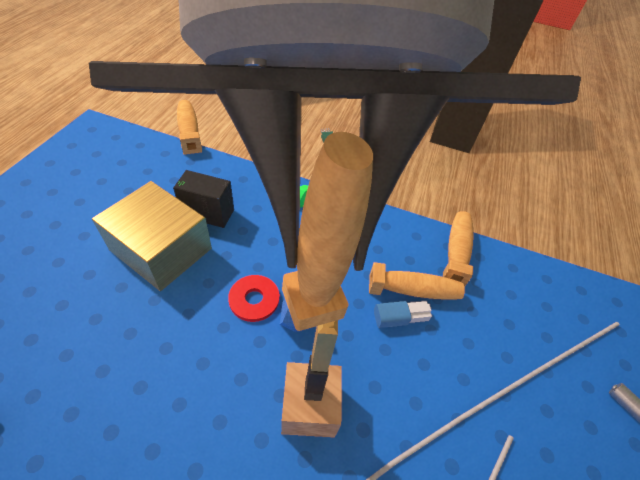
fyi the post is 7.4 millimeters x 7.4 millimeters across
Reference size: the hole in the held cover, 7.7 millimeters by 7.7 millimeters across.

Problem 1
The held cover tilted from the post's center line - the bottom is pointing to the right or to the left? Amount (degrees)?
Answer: 3° left
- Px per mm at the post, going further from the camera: 2.5
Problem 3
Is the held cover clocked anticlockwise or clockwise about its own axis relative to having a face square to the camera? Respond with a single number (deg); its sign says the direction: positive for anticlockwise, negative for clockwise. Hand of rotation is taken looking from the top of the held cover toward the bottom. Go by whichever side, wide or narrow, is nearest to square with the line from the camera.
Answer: 31
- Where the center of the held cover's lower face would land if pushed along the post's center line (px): (310, 321)
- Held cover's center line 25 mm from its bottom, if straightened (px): (318, 260)
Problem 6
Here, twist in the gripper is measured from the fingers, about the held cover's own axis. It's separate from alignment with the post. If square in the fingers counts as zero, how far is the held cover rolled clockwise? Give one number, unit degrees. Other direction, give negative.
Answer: -22
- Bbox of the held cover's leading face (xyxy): [281, 276, 345, 332]
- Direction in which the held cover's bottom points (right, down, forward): [-0.13, 0.61, 0.78]
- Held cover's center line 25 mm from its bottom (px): (322, 260)
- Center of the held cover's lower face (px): (312, 302)
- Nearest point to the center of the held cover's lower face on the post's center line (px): (332, 303)
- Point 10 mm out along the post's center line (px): (331, 309)
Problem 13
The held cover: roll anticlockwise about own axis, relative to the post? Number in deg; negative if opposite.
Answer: 22
